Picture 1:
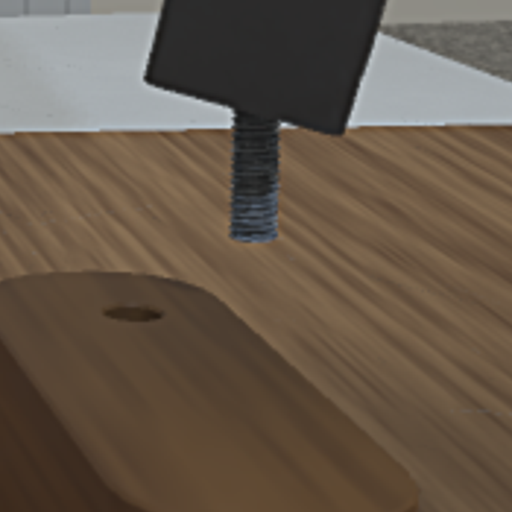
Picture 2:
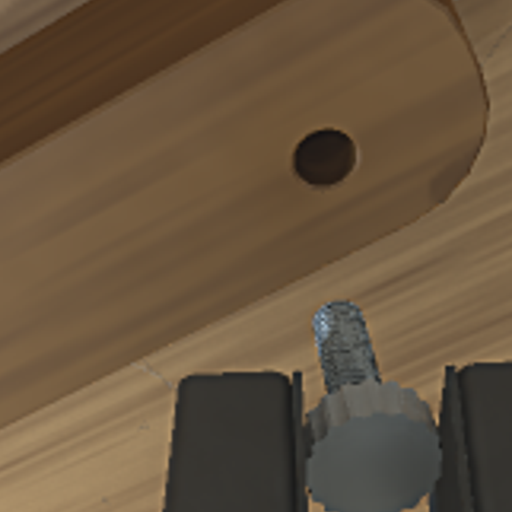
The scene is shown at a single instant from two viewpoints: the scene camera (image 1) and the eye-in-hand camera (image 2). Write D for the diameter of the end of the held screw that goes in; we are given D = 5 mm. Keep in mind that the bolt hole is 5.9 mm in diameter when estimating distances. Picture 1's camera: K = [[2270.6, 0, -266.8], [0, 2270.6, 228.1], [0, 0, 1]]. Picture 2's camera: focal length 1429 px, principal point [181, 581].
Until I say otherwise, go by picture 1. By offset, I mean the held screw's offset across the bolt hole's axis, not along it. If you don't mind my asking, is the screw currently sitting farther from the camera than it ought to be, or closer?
closer
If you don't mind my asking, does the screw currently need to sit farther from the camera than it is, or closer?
farther
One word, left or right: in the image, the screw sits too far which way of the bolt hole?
right
